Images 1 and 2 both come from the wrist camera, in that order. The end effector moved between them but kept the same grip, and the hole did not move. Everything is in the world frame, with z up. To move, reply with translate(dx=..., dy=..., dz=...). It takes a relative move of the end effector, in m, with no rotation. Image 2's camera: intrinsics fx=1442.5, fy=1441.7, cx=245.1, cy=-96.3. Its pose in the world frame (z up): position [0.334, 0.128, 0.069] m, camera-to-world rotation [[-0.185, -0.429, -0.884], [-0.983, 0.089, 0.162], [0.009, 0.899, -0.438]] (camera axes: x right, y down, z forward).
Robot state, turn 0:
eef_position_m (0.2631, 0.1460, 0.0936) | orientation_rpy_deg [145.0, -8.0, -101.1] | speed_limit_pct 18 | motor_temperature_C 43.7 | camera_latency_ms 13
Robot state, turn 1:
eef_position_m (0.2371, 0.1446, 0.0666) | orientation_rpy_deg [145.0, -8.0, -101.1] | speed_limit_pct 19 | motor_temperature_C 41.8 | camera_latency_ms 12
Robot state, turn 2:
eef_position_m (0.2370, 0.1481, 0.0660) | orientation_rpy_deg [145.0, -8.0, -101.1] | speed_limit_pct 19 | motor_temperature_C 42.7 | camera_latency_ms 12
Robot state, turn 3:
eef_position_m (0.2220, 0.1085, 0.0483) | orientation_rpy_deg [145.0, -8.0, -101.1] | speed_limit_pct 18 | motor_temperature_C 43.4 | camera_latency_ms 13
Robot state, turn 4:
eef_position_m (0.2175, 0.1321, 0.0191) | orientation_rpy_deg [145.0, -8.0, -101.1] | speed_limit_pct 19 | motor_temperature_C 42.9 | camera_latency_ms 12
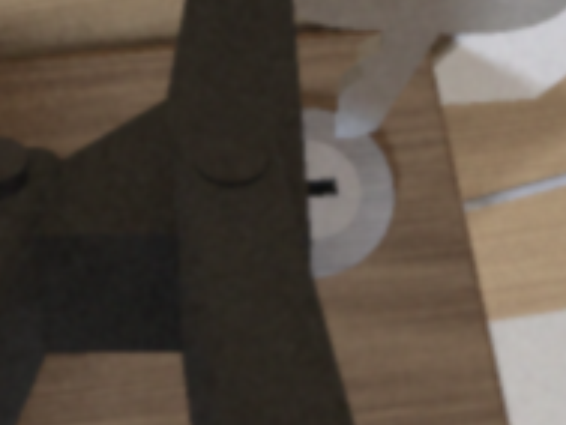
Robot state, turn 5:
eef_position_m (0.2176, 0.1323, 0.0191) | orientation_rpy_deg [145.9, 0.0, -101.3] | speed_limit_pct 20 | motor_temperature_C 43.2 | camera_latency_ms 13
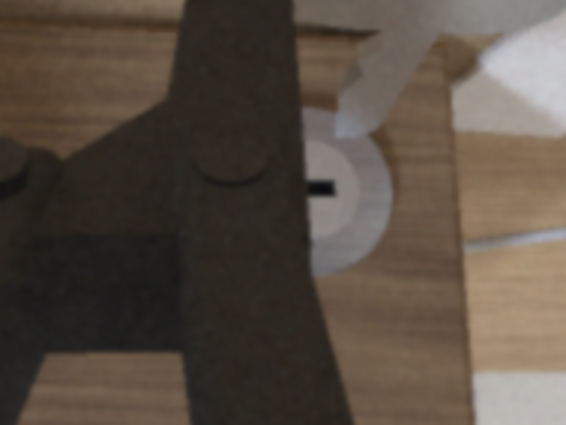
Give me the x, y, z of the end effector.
(0.2176, 0.1323, 0.0191)
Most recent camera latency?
13 ms
